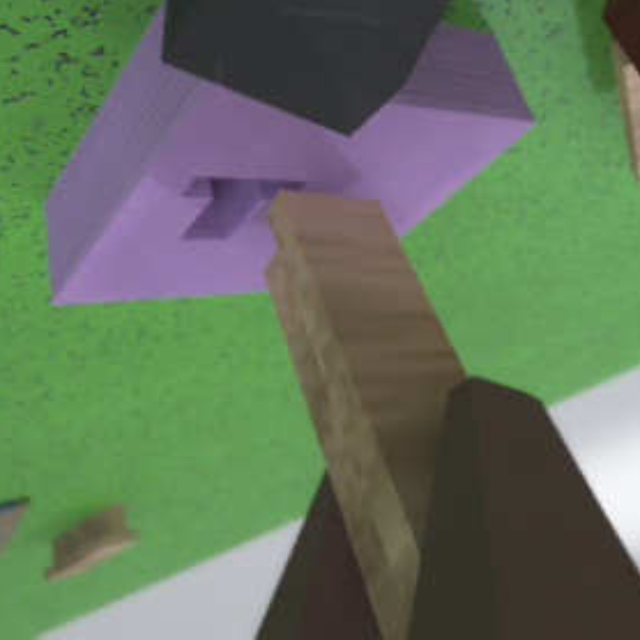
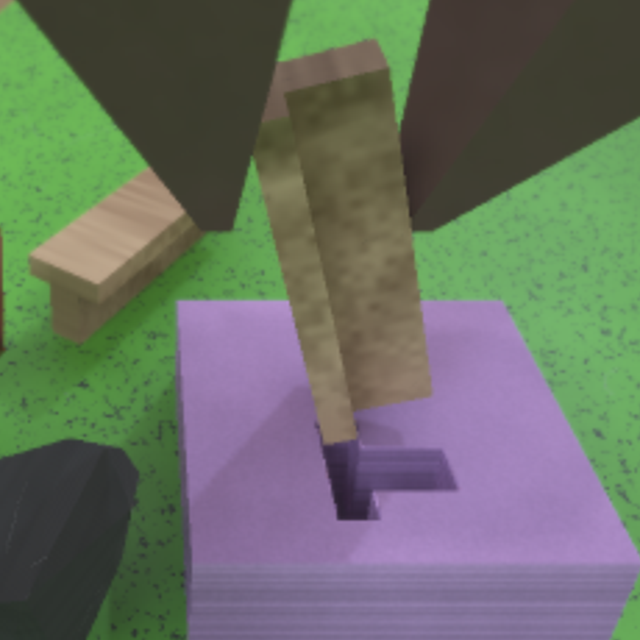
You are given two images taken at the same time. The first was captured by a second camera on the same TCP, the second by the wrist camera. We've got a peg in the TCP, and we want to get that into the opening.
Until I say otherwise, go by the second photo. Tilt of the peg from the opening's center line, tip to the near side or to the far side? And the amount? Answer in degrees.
far side, 10 degrees
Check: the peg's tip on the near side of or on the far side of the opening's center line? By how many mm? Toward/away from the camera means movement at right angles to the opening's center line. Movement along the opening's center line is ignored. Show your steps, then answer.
The second photo: tip at [370, 389], opening at [389, 468]
The first photo: tip at [306, 235], opening at [229, 211]
Let g be the gap along the axis, d the offset away from the second photo's camera, and s the offset to the right in the second photo
s ≈ -4.7 mm
In the second photo it looks 10.6 mm out along the axis: 0.69 g + 0.72 d + 0.02 s = 10.6
In the first photo it looks 10.4 mm across the axis (right is positive): 0.63 d - 0.77 s = 10.4
Solving: g = 4.3 mm, d = 10.8 mm
=> far side, 10.8 mm
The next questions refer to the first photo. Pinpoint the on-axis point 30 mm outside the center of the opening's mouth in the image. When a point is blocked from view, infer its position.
[274, 421]
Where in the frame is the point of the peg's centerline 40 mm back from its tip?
[407, 488]
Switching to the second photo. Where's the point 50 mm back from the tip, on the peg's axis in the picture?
[319, 121]
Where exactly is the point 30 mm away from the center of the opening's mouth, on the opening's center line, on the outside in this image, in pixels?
[422, 304]
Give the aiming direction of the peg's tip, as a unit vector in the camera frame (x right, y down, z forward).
[0.27, 0.77, 0.58]
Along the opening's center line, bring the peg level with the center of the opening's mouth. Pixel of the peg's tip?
[366, 410]
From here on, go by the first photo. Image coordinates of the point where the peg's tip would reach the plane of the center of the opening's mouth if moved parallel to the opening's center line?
[299, 210]
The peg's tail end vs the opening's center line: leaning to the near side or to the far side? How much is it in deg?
near side, 16 degrees
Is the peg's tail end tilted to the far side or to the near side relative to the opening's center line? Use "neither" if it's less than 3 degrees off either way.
near side
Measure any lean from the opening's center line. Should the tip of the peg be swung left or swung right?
It should be swung right.
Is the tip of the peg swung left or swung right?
It's swung left.
